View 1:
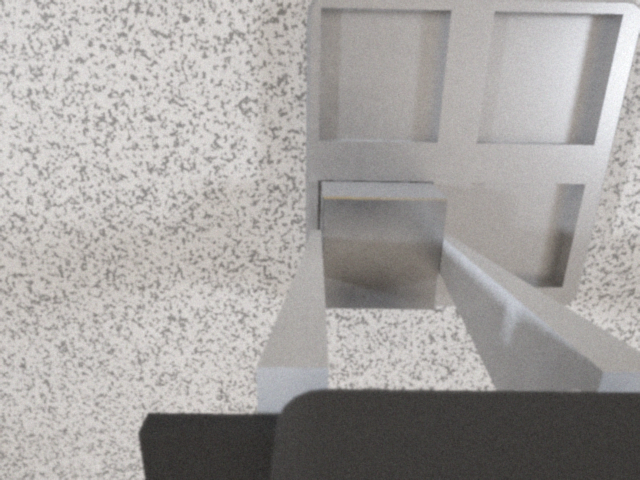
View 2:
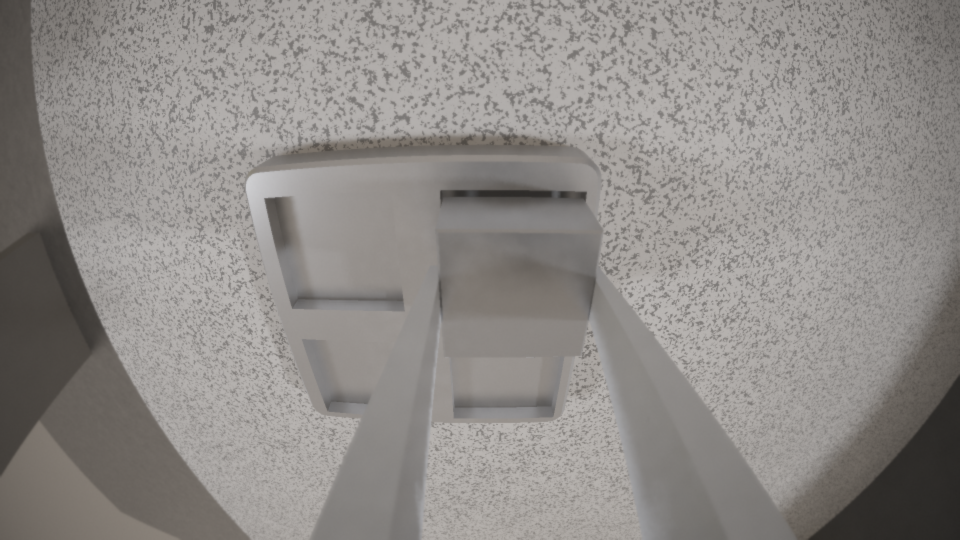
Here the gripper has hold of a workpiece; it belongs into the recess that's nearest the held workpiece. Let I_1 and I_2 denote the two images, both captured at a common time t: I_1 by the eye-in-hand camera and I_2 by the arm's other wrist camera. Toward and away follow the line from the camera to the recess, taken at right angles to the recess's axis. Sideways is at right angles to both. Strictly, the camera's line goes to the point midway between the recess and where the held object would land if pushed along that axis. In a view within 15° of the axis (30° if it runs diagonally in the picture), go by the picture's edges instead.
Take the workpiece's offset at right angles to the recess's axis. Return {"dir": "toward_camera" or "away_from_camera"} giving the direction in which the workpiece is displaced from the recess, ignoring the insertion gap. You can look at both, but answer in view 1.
{"dir": "toward_camera"}
